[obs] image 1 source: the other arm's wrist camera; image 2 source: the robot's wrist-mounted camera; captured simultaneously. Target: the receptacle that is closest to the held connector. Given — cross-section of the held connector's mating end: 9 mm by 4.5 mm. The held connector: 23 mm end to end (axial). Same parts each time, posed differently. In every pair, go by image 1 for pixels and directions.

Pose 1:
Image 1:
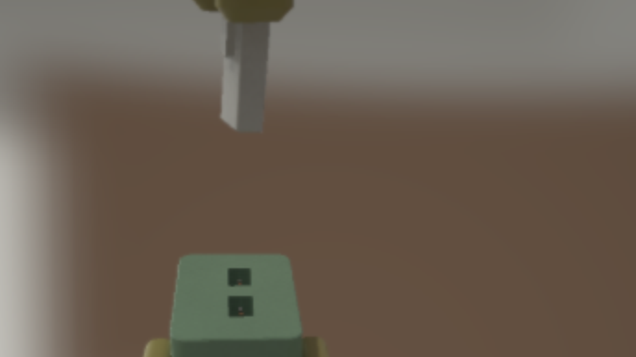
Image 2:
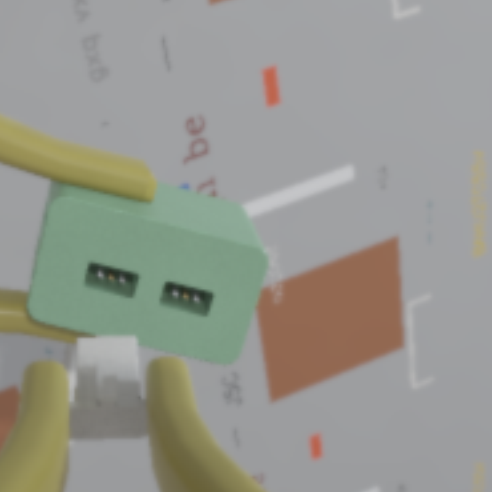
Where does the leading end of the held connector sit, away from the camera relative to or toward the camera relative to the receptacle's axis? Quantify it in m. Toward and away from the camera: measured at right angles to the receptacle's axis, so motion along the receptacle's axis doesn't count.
Toward, 0.0011 m
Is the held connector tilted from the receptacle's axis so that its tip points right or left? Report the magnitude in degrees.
Left, 5 degrees
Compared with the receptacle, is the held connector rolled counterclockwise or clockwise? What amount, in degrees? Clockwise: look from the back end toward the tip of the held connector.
Counterclockwise, 16 degrees
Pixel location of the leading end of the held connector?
(241, 126)

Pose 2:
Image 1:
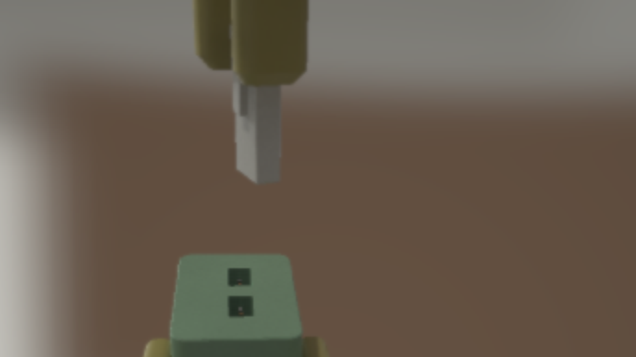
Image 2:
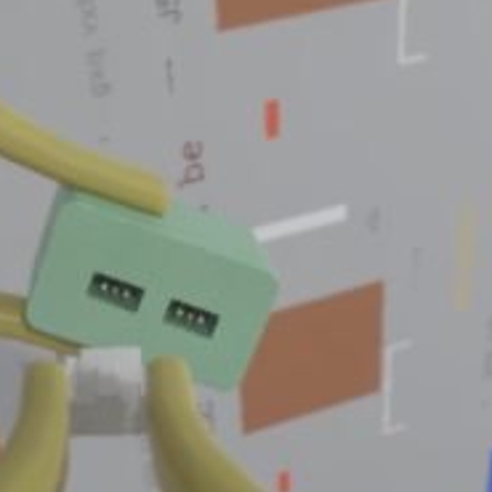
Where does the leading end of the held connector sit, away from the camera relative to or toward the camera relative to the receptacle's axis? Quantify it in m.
0.0000 m
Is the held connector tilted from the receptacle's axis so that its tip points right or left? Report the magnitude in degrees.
0 degrees
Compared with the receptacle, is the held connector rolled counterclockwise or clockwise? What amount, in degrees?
Counterclockwise, 21 degrees
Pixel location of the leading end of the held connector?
(258, 175)

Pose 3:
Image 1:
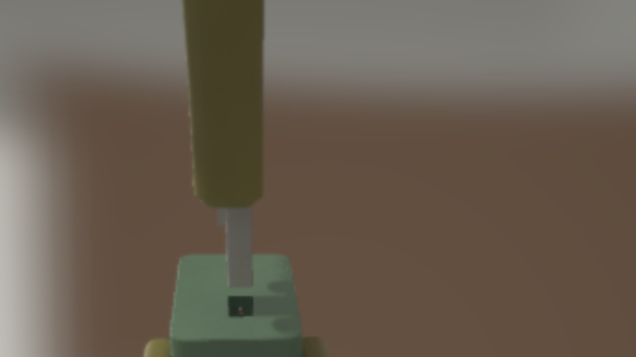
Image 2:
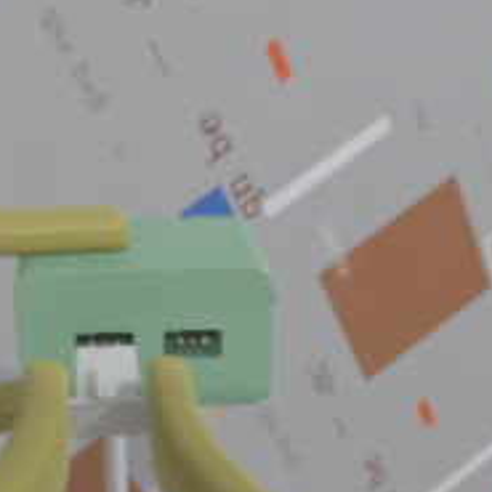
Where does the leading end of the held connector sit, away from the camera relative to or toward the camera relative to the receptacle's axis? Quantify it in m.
0.0000 m
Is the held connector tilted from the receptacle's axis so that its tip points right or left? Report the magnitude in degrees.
0 degrees
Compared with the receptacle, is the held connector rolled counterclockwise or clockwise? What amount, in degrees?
0 degrees
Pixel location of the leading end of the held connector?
(240, 278)

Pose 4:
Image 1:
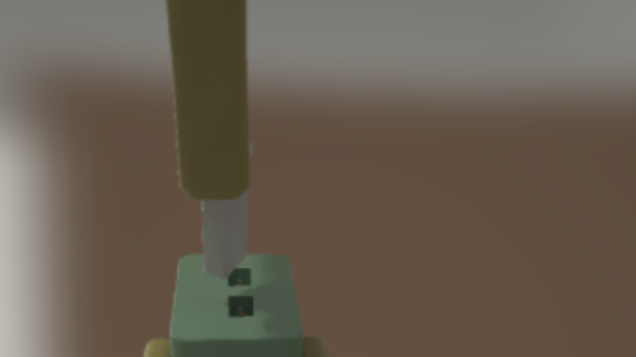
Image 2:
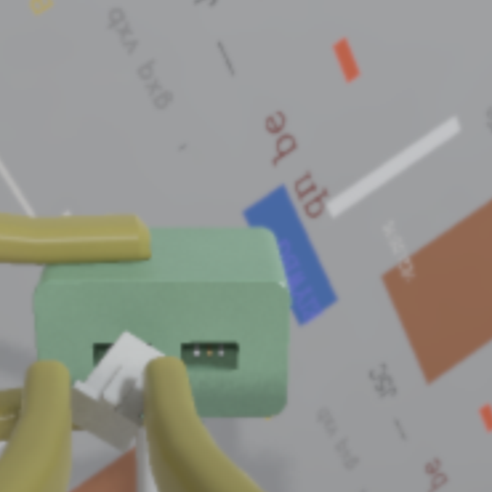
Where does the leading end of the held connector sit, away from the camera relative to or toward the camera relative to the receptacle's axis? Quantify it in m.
Away, 0.0037 m
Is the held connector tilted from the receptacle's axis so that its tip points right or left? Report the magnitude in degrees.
Left, 1 degree
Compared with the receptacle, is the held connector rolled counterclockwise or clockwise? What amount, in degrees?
Clockwise, 29 degrees
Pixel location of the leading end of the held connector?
(225, 264)

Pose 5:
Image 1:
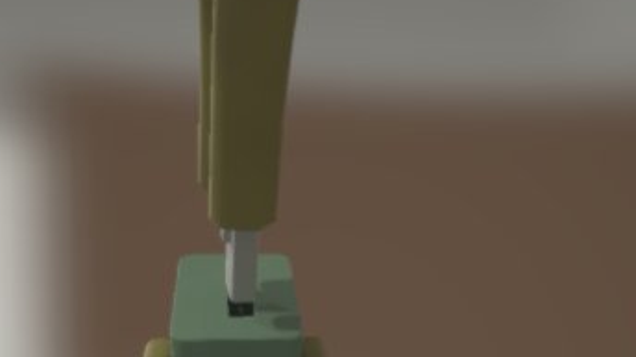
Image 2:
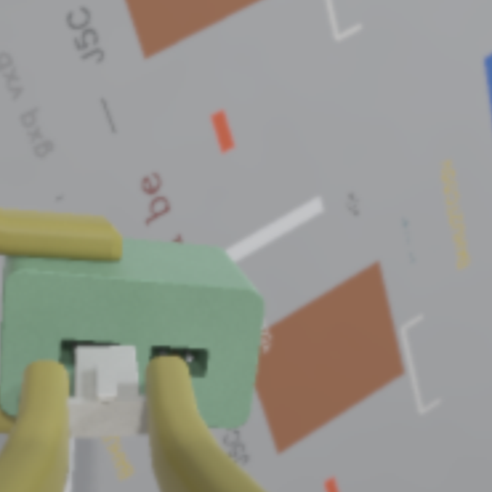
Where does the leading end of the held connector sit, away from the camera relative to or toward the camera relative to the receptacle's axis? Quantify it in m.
Away, 0.0023 m
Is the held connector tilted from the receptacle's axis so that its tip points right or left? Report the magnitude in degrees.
Left, 4 degrees
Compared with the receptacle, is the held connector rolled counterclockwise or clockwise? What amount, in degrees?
Counterclockwise, 7 degrees
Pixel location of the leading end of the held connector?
(239, 292)
